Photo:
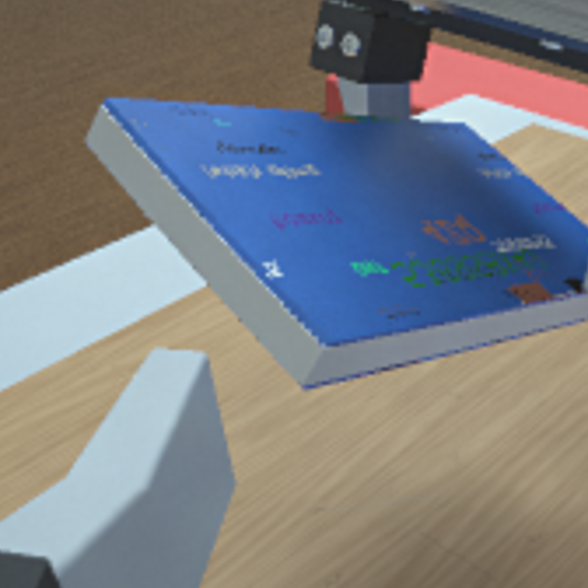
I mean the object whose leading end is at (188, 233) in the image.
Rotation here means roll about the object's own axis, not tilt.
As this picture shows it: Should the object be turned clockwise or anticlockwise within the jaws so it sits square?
anticlockwise

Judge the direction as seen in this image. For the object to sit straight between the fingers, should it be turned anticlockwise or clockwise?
anticlockwise

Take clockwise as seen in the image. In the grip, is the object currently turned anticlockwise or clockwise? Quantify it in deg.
clockwise, 19°
